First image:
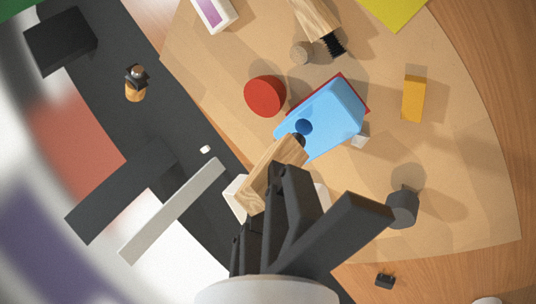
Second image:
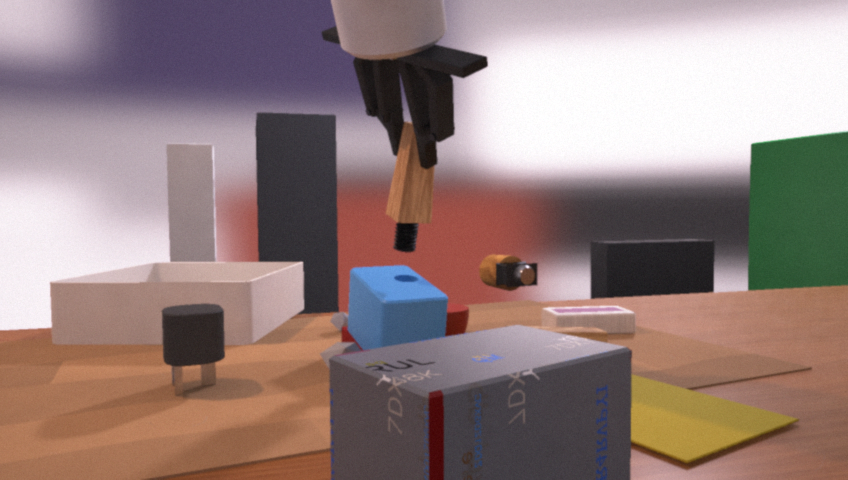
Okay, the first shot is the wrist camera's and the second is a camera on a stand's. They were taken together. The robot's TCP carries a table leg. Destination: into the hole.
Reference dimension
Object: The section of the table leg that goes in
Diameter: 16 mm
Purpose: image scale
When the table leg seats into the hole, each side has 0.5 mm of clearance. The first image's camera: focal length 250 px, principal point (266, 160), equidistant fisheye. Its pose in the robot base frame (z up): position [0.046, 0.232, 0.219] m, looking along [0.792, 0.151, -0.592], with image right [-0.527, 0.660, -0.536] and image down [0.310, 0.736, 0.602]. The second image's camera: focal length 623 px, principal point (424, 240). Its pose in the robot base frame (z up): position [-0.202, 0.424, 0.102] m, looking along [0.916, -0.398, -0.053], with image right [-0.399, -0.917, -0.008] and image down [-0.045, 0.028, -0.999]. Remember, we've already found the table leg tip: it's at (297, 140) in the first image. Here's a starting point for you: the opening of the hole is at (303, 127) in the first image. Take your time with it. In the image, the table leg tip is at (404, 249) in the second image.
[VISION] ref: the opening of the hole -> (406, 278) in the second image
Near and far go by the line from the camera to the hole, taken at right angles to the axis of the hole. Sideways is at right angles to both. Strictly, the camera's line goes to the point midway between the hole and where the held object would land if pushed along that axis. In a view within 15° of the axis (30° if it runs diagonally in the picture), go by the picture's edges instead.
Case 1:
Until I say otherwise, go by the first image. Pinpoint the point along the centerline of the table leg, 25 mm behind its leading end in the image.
(286, 154)
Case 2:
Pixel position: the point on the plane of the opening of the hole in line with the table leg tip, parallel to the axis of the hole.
(304, 129)
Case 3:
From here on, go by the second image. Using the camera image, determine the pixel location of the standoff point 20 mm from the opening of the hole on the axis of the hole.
(408, 250)
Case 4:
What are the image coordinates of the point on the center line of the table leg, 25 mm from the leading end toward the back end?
(408, 213)
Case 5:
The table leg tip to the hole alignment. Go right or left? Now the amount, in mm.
right, 2.7 mm
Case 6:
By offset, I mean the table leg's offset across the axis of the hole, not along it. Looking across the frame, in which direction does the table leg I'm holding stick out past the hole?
To the left.
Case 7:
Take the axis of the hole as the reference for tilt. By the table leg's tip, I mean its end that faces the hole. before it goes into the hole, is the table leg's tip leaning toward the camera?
no
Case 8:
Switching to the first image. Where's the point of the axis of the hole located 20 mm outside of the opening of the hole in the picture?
(296, 137)
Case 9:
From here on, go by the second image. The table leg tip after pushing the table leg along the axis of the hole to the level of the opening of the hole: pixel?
(402, 278)
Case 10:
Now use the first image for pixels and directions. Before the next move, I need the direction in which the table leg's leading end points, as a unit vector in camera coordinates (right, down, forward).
[0.41, -0.47, 0.78]
